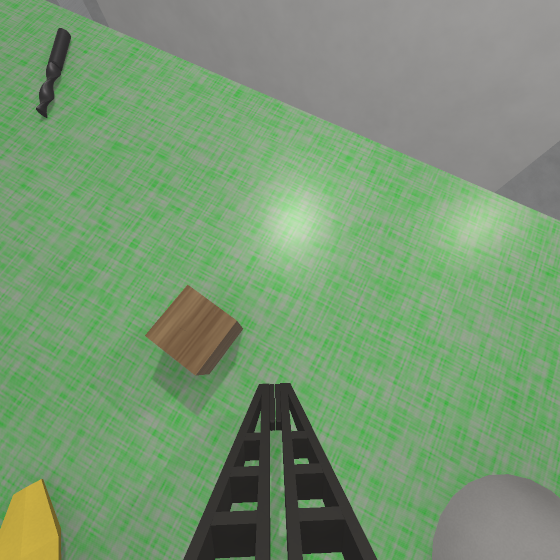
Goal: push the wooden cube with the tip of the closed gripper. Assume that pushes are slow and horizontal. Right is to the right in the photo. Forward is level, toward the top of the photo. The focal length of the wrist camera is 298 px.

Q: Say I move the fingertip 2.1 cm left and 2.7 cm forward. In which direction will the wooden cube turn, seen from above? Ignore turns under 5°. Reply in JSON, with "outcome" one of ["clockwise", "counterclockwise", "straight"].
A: {"outcome": "counterclockwise"}

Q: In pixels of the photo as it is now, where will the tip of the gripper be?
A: (228, 323)

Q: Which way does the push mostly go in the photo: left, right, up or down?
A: up

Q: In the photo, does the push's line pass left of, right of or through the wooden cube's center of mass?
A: Right of it

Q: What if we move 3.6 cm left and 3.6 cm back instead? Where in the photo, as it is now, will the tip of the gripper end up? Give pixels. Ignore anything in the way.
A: (181, 487)

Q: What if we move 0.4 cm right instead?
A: (284, 388)
